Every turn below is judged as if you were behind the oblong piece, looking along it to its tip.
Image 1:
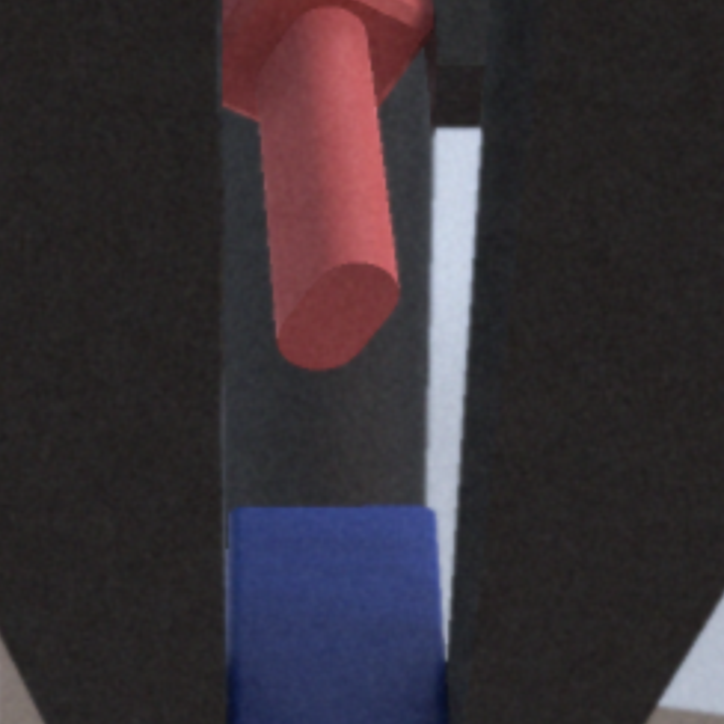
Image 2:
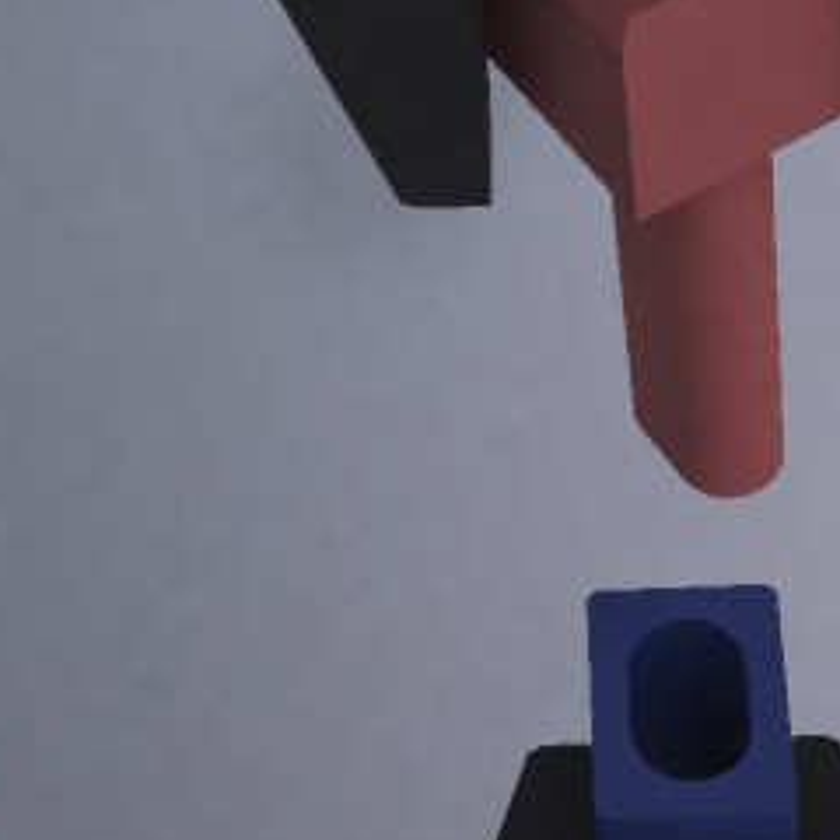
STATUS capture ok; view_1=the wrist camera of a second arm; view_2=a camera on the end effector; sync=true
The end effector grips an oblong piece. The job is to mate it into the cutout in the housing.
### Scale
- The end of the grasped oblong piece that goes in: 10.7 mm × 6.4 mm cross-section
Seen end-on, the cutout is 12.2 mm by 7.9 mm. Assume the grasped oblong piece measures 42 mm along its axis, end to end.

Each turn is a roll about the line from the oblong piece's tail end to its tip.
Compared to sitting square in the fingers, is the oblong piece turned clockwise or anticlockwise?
anticlockwise
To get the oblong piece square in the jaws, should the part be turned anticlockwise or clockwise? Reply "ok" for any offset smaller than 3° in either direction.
clockwise
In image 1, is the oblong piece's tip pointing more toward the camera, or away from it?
toward
